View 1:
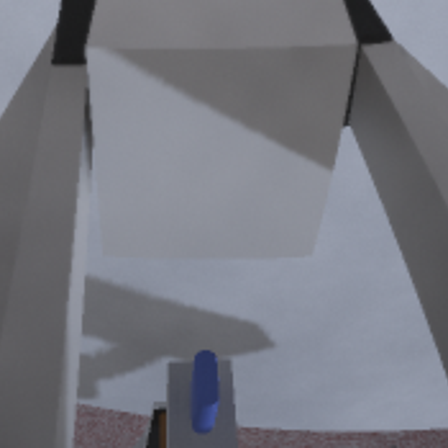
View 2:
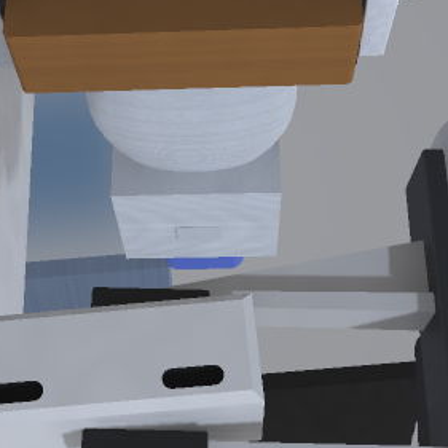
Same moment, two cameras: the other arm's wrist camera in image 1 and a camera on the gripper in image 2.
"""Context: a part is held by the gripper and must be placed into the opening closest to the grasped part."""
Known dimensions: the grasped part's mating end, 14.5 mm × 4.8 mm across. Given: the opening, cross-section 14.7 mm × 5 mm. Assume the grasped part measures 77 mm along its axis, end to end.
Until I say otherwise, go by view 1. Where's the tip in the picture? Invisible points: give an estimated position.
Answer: (206, 377)

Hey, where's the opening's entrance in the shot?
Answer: (254, 183)

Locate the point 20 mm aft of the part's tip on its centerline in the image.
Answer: (200, 412)

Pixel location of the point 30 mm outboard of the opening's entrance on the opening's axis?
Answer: (238, 289)

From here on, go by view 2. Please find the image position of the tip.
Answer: (204, 257)

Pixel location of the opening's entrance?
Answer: (192, 376)

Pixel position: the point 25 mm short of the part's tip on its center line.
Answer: (198, 193)

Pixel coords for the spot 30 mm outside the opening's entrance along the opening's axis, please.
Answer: (186, 332)

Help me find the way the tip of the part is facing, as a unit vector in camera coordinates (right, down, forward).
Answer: [0.07, 0.46, 0.89]

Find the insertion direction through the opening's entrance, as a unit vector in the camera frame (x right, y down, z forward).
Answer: [0.07, 0.46, 0.89]

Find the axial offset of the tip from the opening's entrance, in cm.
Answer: 5.79 cm

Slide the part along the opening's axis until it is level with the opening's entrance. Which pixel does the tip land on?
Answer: (212, 359)

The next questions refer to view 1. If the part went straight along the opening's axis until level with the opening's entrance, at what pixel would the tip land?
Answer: (229, 208)

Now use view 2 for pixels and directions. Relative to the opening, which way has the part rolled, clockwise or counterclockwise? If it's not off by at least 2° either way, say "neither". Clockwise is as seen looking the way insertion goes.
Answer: clockwise

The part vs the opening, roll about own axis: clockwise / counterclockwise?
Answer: clockwise

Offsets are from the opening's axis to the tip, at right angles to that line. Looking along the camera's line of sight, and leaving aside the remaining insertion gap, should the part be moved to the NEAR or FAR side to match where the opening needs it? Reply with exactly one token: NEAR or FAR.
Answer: NEAR

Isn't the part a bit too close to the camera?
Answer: No

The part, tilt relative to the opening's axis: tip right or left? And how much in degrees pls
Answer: 0°
